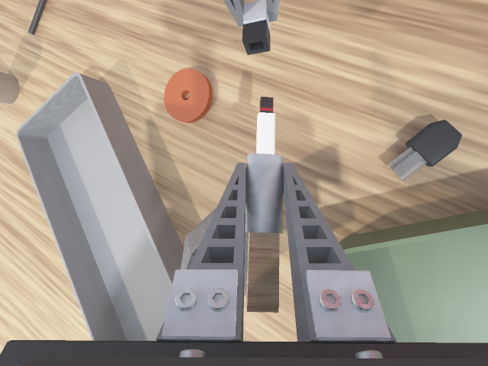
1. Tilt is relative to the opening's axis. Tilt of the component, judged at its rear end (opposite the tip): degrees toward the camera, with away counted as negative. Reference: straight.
-6°
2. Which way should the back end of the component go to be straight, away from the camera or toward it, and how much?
Toward the camera, 6 degrees.
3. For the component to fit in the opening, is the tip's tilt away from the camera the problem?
No
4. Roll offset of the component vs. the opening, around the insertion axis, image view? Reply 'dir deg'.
cw 19
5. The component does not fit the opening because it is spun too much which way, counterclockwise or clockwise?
clockwise
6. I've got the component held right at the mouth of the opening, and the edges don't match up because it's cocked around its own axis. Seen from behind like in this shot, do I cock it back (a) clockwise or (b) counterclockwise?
b
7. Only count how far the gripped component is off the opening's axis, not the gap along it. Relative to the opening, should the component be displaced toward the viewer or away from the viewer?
Toward the viewer
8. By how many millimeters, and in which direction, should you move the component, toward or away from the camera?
10 mm toward the camera
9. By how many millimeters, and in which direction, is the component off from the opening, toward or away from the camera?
10 mm away from the camera
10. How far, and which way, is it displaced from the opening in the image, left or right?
5 mm right
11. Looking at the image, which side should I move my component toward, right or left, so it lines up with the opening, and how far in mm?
Left, 5 mm
